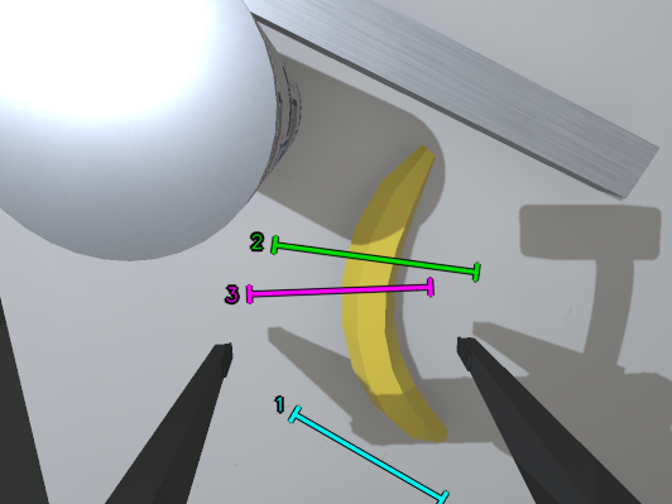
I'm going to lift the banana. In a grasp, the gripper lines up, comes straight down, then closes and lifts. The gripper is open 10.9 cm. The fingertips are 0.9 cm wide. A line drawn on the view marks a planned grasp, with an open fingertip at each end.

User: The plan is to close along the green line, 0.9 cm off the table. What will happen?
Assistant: It's held firmly, and lifts cleanly.
